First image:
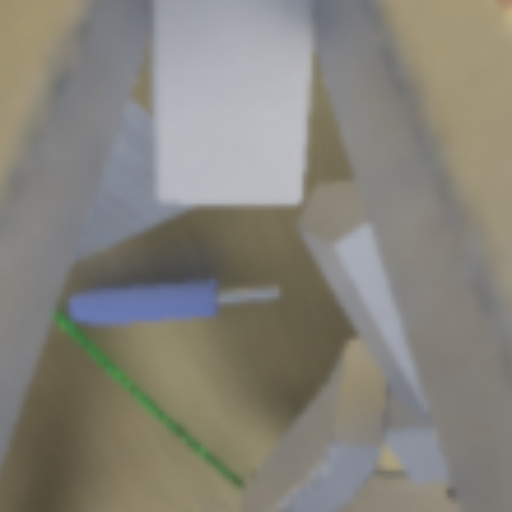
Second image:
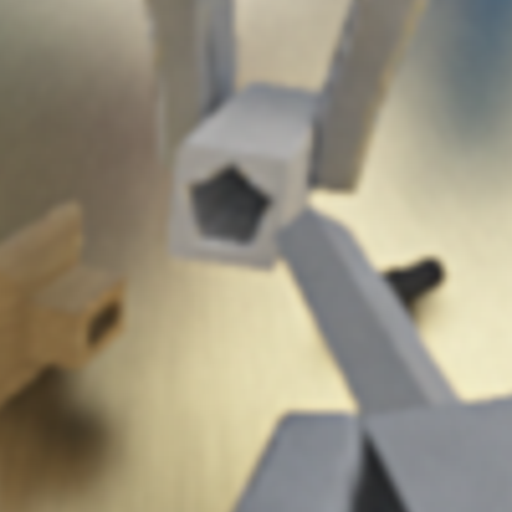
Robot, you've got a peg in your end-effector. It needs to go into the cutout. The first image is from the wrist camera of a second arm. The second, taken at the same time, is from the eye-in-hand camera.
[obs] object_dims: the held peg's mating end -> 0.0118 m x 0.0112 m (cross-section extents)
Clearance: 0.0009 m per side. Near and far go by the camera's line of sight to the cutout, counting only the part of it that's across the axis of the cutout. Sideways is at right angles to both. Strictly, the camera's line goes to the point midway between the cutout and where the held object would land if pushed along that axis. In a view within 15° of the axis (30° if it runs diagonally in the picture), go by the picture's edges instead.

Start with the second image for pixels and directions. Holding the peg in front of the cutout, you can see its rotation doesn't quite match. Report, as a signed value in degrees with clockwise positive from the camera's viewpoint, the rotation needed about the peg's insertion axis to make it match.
+10 degrees
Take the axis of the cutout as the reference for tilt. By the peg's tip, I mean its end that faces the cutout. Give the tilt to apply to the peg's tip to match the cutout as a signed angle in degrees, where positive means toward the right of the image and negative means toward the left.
+21°
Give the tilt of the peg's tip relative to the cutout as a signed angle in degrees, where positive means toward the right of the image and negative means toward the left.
-21°
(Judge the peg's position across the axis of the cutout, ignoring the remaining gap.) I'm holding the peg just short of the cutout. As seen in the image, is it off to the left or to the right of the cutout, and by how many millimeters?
To the right, 14 mm
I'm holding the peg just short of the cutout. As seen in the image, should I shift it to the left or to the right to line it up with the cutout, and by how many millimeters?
To the left, 14 mm
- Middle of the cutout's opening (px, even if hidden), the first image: (229, 153)
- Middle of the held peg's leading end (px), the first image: (337, 209)
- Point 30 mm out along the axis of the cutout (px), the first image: (227, 291)
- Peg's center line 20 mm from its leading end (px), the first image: (375, 282)
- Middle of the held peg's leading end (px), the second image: (311, 242)
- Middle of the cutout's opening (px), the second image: (227, 209)
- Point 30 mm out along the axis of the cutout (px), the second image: (183, 270)
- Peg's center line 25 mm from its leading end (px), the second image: (354, 319)
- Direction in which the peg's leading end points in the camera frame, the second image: [-0.35, -0.46, 0.81]
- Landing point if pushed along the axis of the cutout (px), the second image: (319, 221)
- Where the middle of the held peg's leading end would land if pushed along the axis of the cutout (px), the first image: (343, 155)
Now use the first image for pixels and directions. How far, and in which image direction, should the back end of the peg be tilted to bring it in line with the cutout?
21° to the left
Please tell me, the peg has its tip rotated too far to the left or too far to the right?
Too far to the left.
